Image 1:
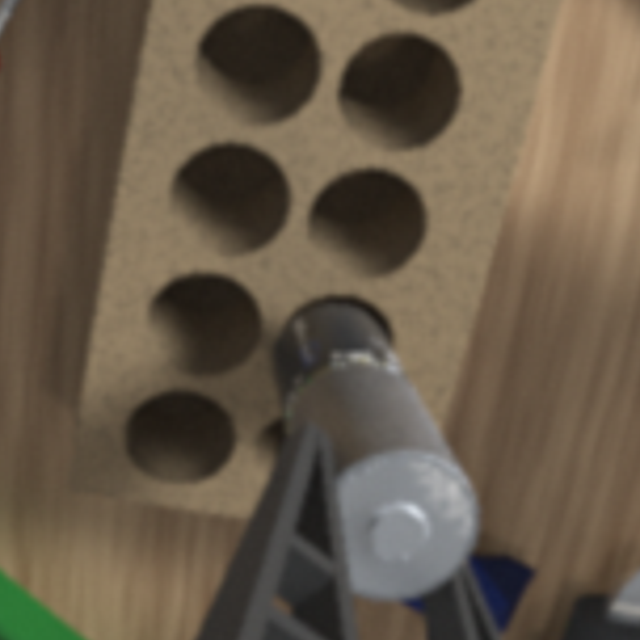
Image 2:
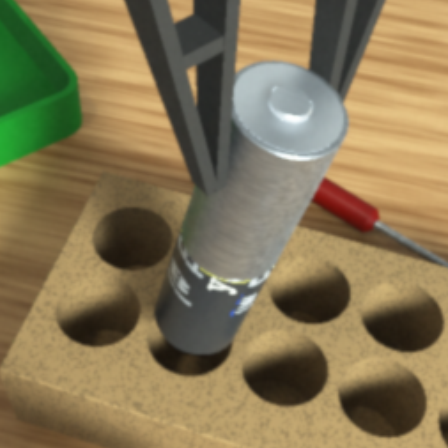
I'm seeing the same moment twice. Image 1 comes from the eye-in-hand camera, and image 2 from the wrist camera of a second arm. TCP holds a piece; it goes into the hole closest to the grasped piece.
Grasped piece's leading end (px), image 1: [329, 360]
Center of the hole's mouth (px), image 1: [336, 346]
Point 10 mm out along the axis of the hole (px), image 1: [341, 373]
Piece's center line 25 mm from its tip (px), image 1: [348, 408]
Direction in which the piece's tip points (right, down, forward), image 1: [-0.07, -0.13, 0.99]
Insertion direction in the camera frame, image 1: [-0.05, -0.31, 0.95]
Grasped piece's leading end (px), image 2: [196, 316]
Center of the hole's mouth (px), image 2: [190, 338]
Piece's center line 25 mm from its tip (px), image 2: [221, 259]
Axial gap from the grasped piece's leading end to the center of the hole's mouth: 7.4 mm
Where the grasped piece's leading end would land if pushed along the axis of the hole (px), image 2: [195, 332]
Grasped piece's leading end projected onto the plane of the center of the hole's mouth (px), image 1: [326, 341]
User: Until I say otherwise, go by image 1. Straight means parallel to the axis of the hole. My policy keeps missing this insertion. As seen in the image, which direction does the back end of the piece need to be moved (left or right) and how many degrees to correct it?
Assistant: Left, 4 degrees
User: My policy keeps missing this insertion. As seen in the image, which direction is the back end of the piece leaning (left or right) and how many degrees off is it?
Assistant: Right, 4 degrees
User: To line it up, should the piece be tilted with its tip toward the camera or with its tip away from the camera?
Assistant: Tilt it 10° with its tip toward the camera.
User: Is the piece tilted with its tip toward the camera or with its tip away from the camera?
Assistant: It's tilted 10° with its tip away from the camera.
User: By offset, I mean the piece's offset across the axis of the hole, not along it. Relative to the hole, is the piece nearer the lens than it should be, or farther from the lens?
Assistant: Nearer
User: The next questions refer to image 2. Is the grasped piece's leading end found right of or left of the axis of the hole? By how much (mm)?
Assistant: 1.3 mm right
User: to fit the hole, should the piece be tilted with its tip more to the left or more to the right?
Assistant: right
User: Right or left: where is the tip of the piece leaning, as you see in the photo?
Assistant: left
